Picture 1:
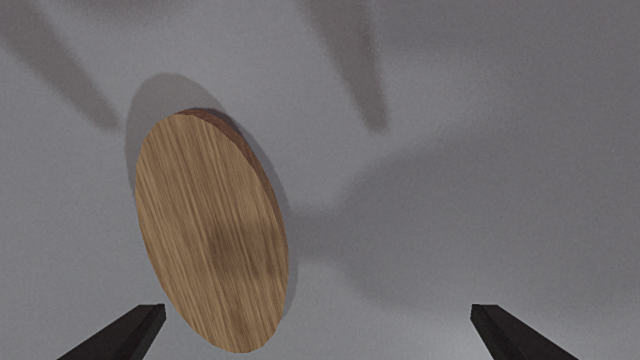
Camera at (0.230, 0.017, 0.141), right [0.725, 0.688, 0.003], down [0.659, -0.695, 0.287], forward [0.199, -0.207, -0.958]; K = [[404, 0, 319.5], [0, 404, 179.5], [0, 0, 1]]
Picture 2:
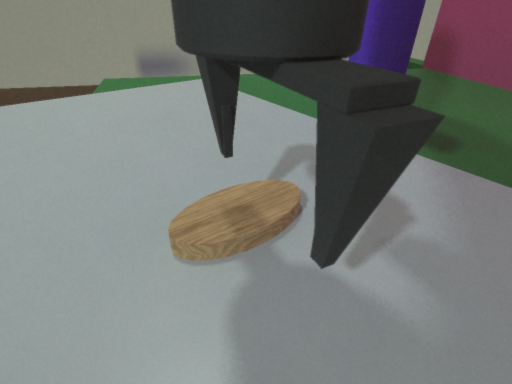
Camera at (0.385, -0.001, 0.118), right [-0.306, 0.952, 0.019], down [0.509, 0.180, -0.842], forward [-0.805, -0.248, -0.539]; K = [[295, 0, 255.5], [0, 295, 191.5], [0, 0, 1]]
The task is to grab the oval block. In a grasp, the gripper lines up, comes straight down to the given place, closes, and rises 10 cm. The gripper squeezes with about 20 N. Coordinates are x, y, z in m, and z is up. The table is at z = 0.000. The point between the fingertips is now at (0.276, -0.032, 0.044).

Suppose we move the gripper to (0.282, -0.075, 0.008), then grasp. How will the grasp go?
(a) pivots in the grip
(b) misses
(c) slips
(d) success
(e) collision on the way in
c

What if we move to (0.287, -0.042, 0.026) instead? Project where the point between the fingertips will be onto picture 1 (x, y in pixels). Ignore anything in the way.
(320, 318)
